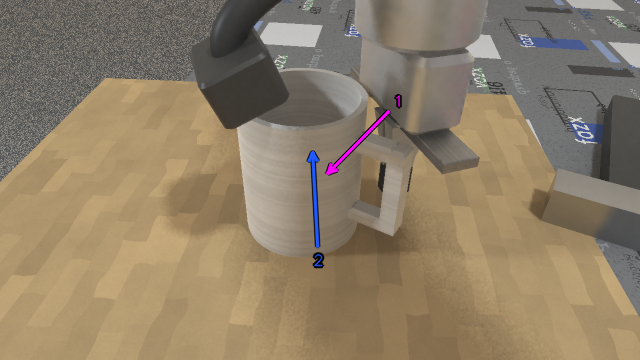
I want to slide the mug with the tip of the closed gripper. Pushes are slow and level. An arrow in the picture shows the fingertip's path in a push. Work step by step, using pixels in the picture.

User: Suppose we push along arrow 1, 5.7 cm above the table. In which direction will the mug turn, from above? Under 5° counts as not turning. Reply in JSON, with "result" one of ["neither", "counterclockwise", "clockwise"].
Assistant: Center of mass: (311, 173)
Path: (388, 111) to (328, 172)
Looking along the push, its line passes 2.1 cm left of the center of mass.
Pushing on the left turns it clockwise.
Answer: {"result": "clockwise"}
